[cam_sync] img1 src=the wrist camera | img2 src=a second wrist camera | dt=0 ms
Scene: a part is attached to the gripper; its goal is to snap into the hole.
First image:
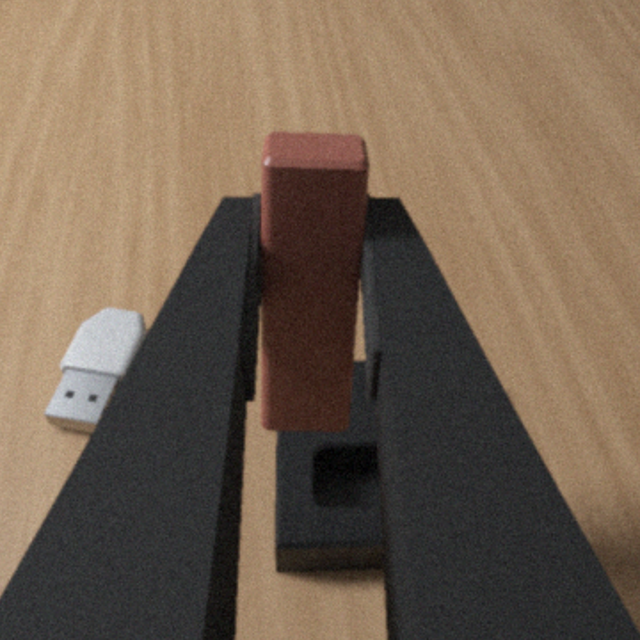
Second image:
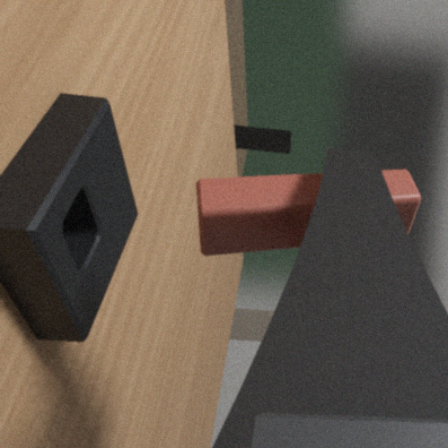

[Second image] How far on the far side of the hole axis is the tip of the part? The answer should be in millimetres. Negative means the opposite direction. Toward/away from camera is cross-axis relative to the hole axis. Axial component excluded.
-9.3
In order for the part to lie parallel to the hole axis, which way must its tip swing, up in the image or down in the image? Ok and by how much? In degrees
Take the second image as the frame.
up, 10°
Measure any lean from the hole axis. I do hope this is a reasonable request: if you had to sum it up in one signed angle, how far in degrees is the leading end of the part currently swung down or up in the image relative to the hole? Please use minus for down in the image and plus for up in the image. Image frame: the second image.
-10°
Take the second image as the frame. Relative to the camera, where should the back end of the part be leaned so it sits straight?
Toward the camera
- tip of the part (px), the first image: (304, 412)
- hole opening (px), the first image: (357, 474)
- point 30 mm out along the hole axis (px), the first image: (364, 384)
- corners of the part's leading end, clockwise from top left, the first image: (268, 393), (341, 394), (343, 431), (265, 430)
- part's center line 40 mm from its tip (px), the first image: (313, 198)
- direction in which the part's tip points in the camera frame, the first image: [-0.05, 0.86, 0.51]
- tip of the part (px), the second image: (198, 218)
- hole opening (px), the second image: (83, 229)
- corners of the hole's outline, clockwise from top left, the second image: (84, 183), (101, 232), (82, 274), (61, 226)
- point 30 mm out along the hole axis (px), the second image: (221, 241)
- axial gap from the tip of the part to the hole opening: 26.2 mm
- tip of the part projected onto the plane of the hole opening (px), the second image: (66, 206)
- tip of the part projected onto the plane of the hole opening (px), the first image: (305, 487)
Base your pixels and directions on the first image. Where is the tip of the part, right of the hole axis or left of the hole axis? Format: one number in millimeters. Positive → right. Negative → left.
-9.8
